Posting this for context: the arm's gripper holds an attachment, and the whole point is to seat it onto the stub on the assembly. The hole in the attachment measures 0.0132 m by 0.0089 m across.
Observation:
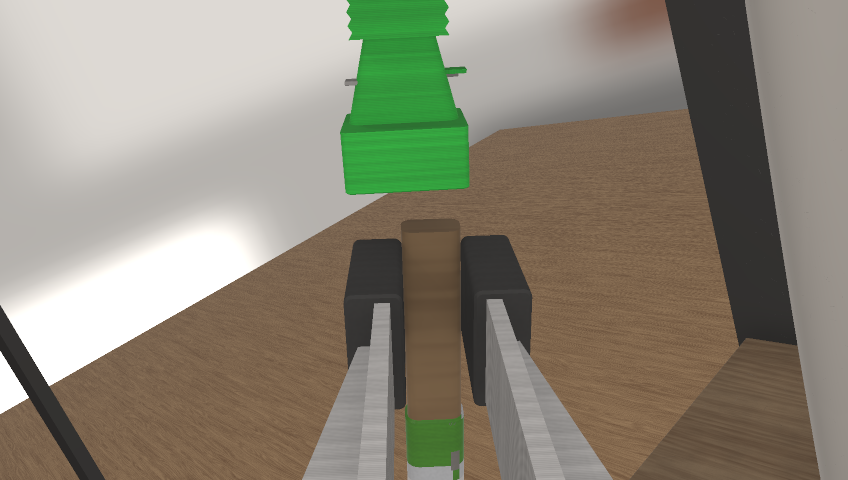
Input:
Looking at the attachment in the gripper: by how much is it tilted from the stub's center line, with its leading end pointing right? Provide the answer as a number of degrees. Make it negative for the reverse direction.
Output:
1
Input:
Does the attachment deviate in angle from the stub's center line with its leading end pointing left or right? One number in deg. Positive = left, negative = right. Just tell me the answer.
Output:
-1
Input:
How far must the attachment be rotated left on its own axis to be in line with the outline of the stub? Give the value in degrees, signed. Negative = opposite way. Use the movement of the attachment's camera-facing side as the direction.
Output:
0
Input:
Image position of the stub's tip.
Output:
[430, 225]
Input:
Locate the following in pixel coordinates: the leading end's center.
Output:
[407, 178]
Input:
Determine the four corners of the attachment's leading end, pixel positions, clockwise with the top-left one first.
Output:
[351, 168], [461, 162], [470, 188], [345, 195]
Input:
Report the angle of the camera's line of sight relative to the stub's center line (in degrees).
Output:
70 degrees
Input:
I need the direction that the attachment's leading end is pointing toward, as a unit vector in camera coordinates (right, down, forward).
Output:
[0.05, 0.93, 0.36]
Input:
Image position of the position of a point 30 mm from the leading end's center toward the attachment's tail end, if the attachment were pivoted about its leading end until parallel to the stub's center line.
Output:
[402, 26]
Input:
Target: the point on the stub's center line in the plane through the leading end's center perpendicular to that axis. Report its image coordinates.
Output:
[429, 177]
